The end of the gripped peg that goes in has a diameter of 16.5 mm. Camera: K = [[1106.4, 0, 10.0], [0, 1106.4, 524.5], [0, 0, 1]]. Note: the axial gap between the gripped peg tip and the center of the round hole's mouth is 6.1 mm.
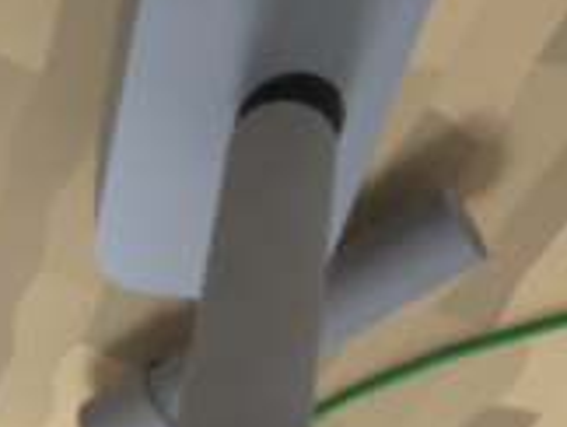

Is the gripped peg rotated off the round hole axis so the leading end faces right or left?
Right
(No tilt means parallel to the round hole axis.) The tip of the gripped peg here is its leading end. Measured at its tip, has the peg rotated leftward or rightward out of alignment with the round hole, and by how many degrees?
Rightward, 10°
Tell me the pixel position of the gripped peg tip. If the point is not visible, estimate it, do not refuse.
(281, 150)
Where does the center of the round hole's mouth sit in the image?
(289, 123)
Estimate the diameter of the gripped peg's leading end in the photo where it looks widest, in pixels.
110 px
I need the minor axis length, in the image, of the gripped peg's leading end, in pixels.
92 px
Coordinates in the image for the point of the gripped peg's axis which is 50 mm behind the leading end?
(249, 383)
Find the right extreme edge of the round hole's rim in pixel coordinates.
(345, 108)
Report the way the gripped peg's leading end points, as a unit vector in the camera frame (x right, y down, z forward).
[0.22, -0.79, 0.57]
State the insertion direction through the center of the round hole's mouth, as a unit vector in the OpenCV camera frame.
[0.06, -0.78, 0.63]
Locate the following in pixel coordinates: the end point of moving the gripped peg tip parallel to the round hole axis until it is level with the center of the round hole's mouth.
(278, 128)
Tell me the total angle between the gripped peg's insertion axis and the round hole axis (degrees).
10°
